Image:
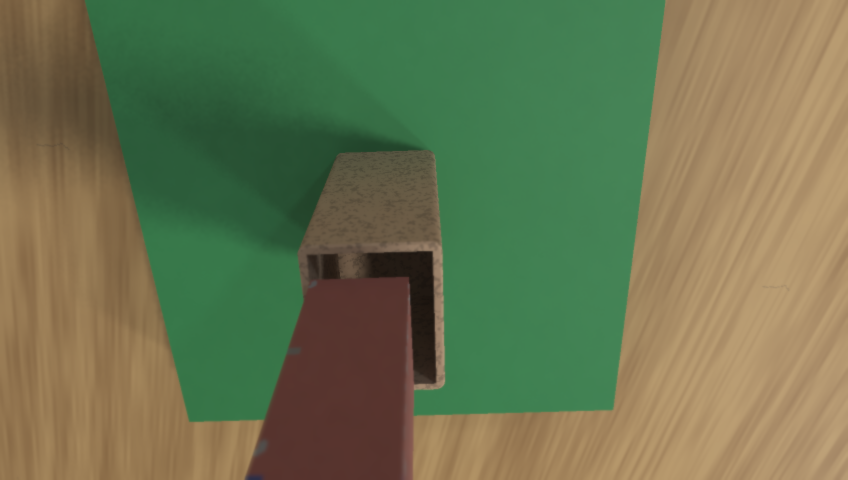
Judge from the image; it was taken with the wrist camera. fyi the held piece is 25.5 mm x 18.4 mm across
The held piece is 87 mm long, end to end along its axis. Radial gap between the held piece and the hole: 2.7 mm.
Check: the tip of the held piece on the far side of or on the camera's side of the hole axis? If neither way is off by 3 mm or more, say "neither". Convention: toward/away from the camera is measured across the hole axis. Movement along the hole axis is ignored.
neither
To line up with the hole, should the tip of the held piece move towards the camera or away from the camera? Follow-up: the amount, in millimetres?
2 mm towards
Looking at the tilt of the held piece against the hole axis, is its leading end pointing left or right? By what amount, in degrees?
0.0°
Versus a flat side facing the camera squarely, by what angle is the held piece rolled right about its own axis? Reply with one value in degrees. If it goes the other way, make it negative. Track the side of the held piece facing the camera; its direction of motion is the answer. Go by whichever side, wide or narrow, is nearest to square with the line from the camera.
-10.8
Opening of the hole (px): [374, 322]
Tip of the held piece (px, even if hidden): [365, 332]
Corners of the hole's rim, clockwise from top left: [306, 254], [433, 250], [436, 383], [322, 386]
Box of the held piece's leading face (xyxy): [317, 279, 409, 382]
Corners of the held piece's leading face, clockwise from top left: [317, 281], [404, 279], [409, 379], [329, 382]
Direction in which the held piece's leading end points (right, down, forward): [-0.01, -0.42, 0.91]
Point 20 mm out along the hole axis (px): [367, 387]
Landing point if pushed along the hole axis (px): [365, 329]
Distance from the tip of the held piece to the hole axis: 3 mm
